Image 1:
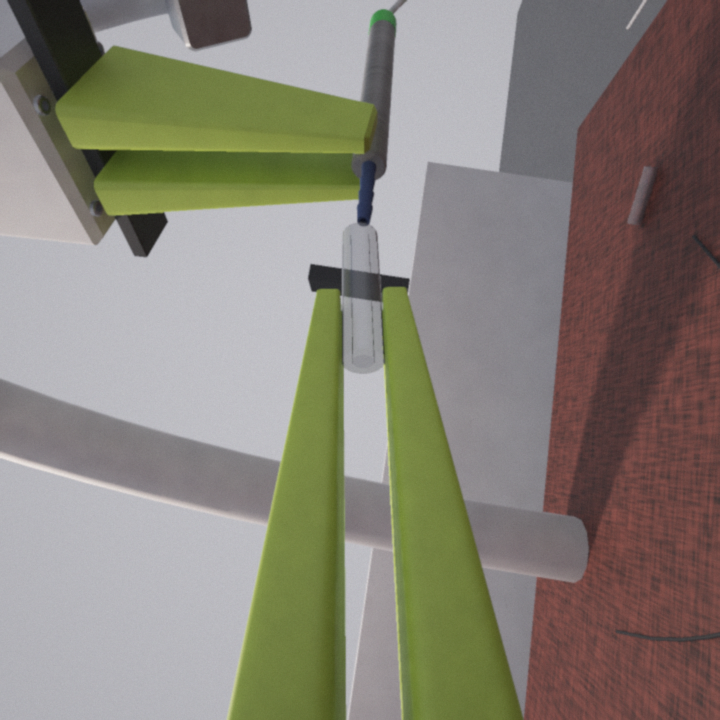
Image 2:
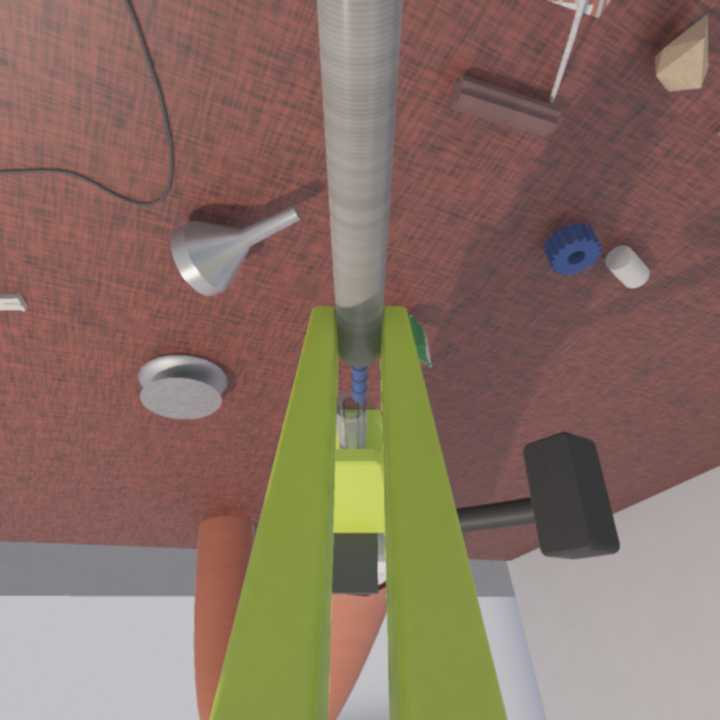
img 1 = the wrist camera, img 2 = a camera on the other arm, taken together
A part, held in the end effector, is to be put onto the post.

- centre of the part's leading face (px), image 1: (359, 236)
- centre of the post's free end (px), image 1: (363, 221)
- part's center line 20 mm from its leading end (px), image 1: (361, 292)
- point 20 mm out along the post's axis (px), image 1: (358, 276)
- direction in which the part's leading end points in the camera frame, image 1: [-0.02, -0.81, 0.59]
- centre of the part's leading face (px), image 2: (350, 404)
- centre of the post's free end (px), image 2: (359, 397)
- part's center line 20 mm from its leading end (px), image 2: (351, 428)
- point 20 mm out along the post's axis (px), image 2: (359, 427)
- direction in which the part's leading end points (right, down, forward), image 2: [0.00, -0.46, -0.89]
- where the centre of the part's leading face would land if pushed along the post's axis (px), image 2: (350, 399)
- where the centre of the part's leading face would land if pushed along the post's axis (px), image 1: (360, 228)

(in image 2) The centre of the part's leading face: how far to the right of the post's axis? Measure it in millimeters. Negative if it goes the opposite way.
-2.4

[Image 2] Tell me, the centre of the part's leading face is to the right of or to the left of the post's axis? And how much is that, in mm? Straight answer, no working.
2.4 mm left

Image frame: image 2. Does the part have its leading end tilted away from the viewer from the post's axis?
no

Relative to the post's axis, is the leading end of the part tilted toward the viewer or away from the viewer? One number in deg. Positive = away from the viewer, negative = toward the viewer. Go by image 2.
-5

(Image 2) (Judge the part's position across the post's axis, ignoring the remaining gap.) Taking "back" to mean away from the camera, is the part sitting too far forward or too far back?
too far forward

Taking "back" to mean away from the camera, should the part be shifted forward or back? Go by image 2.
back
